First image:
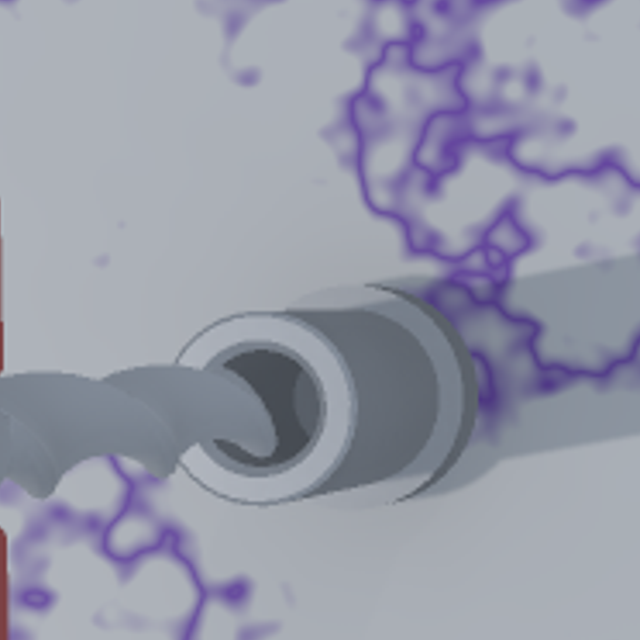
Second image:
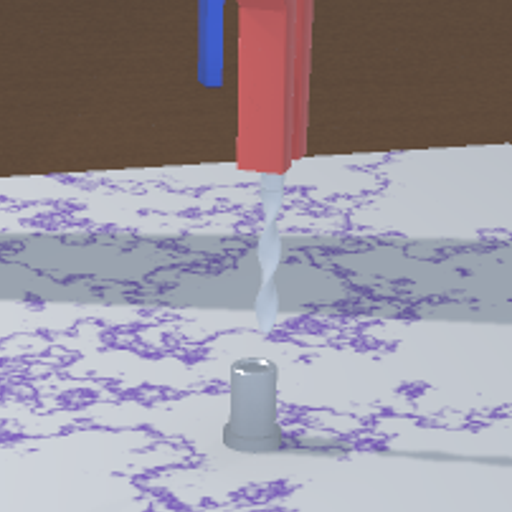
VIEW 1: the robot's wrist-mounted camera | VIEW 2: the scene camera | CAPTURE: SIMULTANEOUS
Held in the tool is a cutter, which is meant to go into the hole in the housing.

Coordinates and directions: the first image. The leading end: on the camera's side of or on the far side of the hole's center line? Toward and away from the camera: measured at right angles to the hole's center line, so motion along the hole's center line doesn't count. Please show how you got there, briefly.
The first image: leading end at (241, 412), hole at (257, 408)
The second image: leading end at (265, 329), hole at (254, 365)
Let g be the gap along the axis, d the offset away from the first image's camera, and s the offset downward in the first image
s ≈ 0.1 mm
In the first image it looks 1.1 mm out along the axis: 0.34 g + 0.94 d = 1.1
In the second image it looks 11.5 mm out along the axis: 0.94 g + 0.07 d - 0.35 s = 11.5
Solving: g = 12.5 mm, d = -3.4 mm
Final answer: Camera's side

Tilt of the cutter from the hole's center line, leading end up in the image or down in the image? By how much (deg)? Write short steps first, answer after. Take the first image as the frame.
Leading end at (241, 412)
30 mm back along its center line: (67, 432)
If it were straight, that would be at (60, 434)
The difference has a component of 0.9 px up in the image
At about 16.67 px/mm, that's 0.9 / 16.67 = 0.1 mm
Its back end leans asin(0.1 / 30) = 0° that way
Final answer: 0°
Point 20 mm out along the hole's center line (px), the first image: (153, 421)
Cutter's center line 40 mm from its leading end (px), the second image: (271, 207)
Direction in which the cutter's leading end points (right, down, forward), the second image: [-0.05, 0.91, 0.41]
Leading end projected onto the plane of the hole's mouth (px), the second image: (264, 366)
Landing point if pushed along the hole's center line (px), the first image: (301, 405)

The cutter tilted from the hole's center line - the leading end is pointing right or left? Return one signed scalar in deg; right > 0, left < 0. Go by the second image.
-1

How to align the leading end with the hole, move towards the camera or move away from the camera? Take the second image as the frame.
Away
